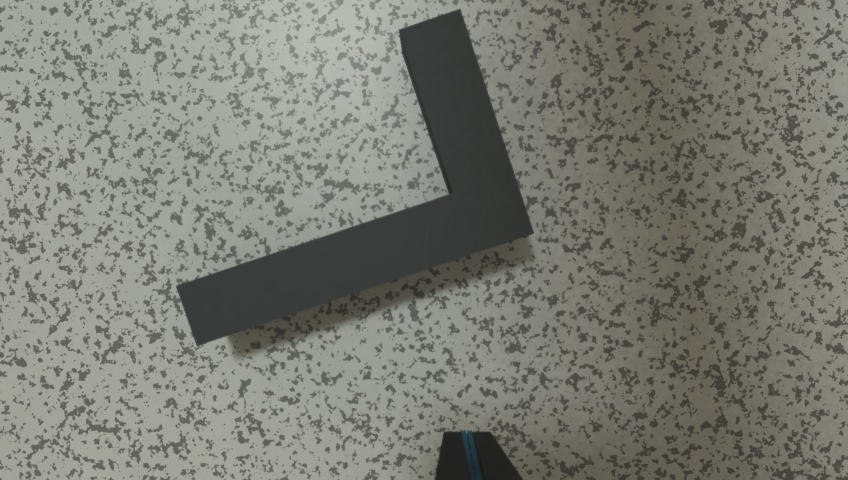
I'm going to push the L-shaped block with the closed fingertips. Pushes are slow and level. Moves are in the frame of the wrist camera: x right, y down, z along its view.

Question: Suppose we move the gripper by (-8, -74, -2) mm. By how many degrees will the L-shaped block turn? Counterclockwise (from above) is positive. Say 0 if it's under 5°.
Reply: 27
